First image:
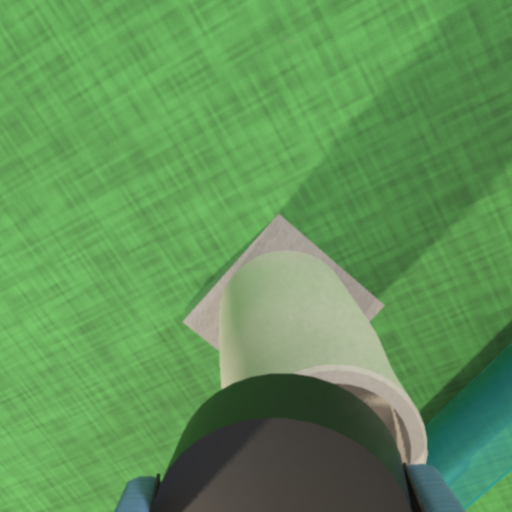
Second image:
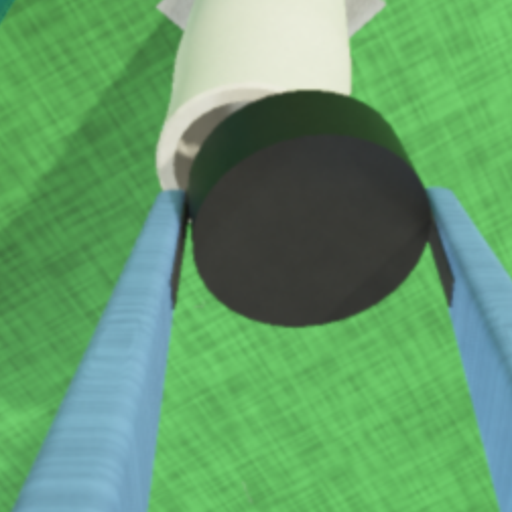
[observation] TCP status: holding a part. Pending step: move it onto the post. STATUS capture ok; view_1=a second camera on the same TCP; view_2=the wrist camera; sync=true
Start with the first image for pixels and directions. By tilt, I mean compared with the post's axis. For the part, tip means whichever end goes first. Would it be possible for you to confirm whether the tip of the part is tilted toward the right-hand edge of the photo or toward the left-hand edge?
It is tilted toward the right-hand edge.
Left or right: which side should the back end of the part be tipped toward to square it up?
Right
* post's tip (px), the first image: (330, 459)
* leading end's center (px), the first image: (287, 478)
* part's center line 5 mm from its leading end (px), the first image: (285, 494)
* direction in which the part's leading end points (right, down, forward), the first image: [0.12, -0.22, 0.97]
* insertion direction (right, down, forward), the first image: [-0.06, -0.21, 0.98]
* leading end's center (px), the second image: (298, 185)
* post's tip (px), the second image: (252, 169)
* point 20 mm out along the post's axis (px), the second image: (246, 231)
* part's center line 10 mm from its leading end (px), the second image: (307, 215)
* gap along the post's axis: 5 mm
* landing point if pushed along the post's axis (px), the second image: (298, 170)
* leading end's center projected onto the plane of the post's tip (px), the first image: (284, 462)
